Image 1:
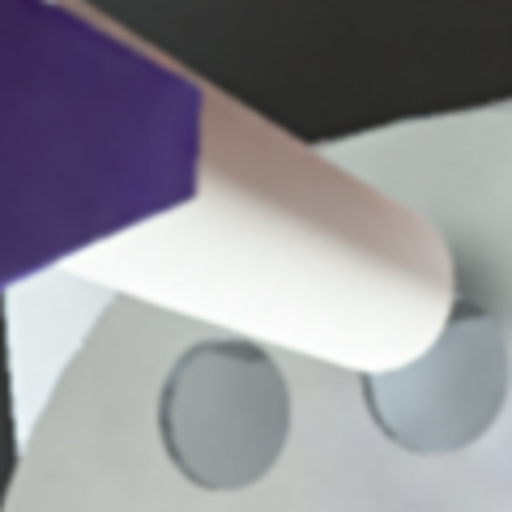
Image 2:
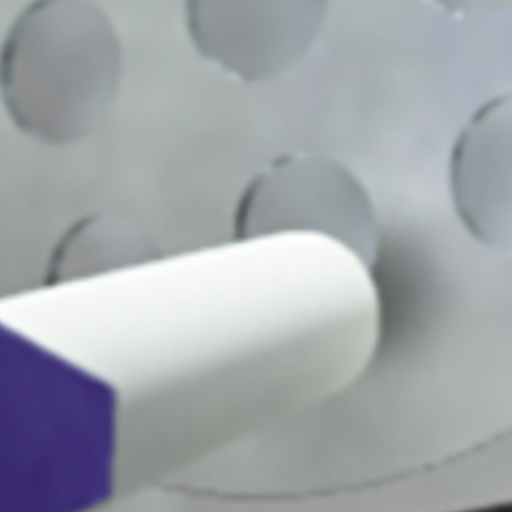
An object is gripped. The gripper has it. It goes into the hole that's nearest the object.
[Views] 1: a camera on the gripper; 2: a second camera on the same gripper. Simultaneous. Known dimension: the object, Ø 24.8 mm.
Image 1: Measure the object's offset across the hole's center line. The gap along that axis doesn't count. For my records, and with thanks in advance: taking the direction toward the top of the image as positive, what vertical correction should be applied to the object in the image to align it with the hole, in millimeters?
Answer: -9.6 mm
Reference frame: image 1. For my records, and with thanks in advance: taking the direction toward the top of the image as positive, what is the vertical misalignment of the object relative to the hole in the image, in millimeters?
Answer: +9.6 mm
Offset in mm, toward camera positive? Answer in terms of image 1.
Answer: -8.0 mm
